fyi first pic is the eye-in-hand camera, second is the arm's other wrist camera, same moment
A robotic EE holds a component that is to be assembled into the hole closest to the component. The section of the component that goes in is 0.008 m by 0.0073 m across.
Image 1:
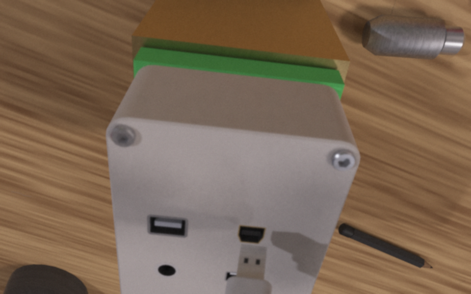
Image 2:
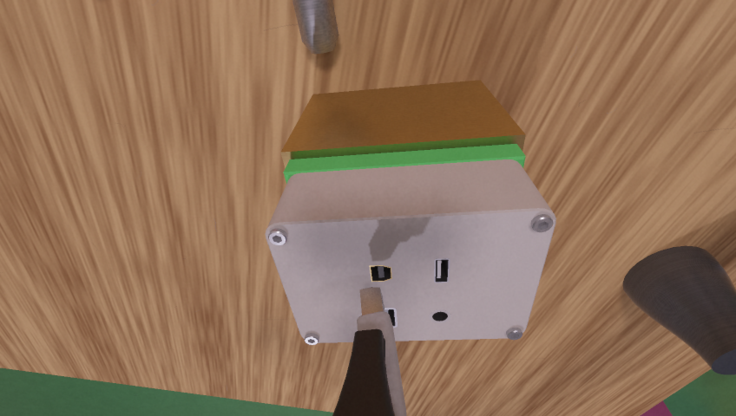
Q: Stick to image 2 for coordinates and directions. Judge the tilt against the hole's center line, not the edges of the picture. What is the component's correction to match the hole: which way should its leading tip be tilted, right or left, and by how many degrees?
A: Right, 7.5 degrees

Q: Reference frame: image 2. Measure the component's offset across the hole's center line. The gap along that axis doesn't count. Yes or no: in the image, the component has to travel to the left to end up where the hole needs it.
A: No

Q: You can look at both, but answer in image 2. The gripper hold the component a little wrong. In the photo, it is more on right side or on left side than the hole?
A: Left side

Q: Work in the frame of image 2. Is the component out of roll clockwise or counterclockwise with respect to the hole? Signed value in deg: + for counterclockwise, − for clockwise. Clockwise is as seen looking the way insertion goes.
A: 6.1

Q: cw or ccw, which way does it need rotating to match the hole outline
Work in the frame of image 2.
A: cw
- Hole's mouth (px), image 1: (251, 234)
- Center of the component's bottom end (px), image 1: (253, 251)
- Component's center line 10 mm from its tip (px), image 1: (250, 280)
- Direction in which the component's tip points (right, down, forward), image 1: [0.14, -0.66, 0.74]
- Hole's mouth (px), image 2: (381, 273)
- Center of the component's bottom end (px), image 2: (371, 293)
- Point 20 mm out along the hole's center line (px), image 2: (380, 316)
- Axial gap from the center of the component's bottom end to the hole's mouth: 10.1 mm
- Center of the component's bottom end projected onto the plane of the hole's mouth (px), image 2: (372, 273)
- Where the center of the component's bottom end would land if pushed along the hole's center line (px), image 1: (253, 228)

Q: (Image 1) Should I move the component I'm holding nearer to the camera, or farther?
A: I should move it farther.

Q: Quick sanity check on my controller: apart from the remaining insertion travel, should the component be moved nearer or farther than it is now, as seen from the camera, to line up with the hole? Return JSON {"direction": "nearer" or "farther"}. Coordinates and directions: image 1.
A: {"direction": "farther"}

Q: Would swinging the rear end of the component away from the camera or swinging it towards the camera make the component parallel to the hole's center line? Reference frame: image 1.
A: Towards

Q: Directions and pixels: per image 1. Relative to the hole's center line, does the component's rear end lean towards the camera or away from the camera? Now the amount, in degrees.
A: Away, 6.2°
